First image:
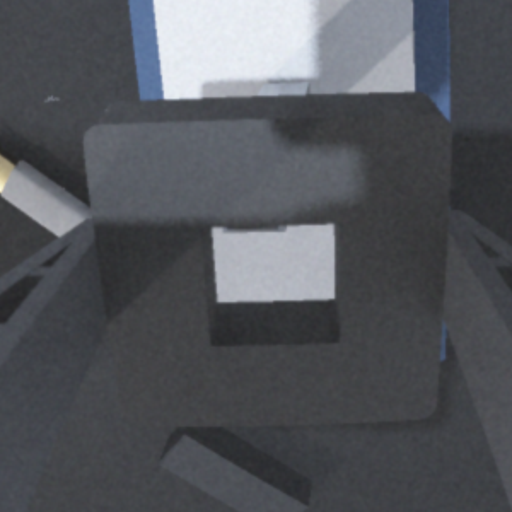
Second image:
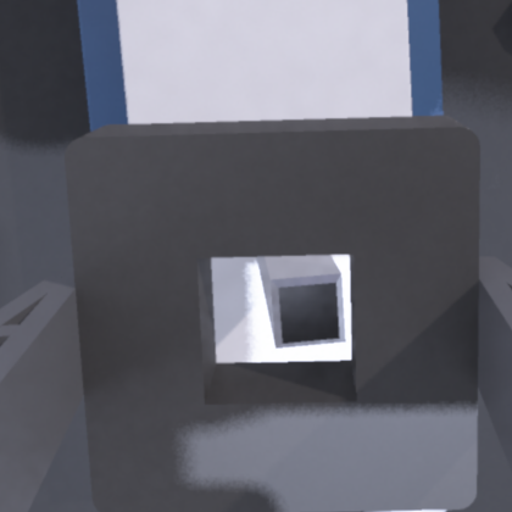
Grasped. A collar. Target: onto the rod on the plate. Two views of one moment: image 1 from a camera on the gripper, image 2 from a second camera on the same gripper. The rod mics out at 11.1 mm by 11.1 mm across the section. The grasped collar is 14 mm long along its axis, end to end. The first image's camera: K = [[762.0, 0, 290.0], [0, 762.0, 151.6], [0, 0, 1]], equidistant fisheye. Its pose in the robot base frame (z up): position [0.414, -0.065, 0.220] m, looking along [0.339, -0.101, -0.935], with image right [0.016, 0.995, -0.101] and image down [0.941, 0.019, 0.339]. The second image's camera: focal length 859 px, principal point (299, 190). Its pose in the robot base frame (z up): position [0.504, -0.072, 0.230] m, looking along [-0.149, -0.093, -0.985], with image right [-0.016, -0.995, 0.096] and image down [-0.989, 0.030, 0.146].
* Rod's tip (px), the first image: (250, 205)
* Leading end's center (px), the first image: (273, 247)
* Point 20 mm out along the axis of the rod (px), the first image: (230, 260)
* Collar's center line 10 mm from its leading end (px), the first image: (273, 275)
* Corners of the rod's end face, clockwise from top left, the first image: (222, 182), (274, 180), (278, 229), (227, 229)
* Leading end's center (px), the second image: (281, 296)
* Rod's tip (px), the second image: (309, 313)
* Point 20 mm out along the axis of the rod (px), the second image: (325, 357)
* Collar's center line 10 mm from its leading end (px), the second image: (279, 319)
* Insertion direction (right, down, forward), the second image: [-0.10, -0.15, 0.98]
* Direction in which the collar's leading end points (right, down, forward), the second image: [0.01, -0.19, 0.98]
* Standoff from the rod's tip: 6 mm
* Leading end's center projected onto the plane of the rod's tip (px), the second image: (278, 285)
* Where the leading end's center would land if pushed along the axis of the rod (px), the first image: (278, 231)
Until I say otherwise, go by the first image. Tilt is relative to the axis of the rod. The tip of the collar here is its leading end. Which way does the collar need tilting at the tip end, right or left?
Right
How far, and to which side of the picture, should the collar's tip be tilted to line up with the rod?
5° to the right
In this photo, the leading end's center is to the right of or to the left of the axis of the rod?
Right
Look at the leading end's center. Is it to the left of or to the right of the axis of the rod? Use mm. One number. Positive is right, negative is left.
+6
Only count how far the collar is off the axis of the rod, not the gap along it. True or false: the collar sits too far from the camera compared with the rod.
True
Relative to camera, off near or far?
Far
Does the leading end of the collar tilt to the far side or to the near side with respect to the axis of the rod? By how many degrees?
4 degrees to the far side
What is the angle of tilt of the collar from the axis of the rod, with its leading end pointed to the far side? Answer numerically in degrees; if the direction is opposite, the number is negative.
+4
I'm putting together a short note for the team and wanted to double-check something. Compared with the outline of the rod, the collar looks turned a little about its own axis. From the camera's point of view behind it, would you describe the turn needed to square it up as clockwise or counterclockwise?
Counterclockwise
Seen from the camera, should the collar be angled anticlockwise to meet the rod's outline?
Yes
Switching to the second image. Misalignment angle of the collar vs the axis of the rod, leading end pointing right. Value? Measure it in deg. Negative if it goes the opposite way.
+7
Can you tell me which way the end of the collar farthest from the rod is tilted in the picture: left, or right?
Left
